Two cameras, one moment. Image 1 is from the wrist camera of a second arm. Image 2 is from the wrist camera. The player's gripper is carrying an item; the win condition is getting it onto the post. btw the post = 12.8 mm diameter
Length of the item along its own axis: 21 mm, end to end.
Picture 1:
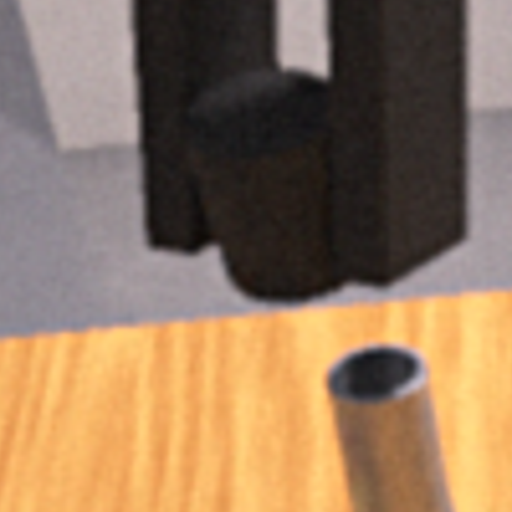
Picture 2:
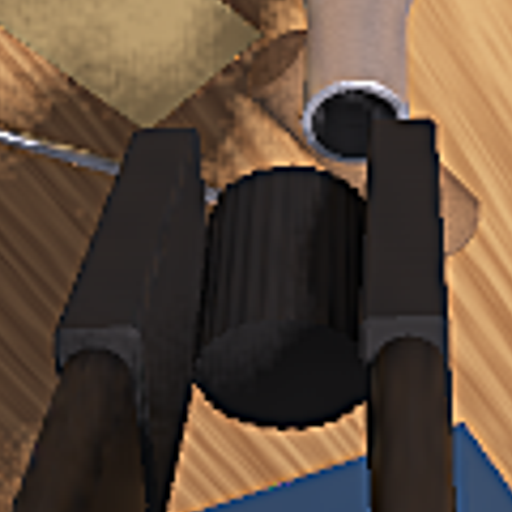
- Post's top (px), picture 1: (375,371)
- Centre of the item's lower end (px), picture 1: (301,257)
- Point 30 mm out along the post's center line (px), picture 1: (335,159)
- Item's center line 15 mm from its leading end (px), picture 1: (273,154)
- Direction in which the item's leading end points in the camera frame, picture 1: [0.11, 0.71, 0.69]
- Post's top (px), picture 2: (355,124)
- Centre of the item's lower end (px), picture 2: (291,222)
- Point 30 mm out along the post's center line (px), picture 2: (352,309)
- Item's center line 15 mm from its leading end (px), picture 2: (286,331)
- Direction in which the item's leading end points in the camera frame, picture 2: [-0.01, -0.64, 0.77]
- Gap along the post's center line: 15.8 mm
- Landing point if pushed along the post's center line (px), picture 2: (297,131)
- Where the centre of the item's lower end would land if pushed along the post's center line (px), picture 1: (323,365)
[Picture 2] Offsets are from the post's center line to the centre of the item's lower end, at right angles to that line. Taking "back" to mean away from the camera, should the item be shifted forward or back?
forward
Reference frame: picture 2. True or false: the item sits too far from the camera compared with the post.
True
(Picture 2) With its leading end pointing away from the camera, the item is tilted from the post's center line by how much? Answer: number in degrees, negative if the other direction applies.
-5
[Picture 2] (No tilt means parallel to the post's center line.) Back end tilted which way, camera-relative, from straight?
Away from the camera.
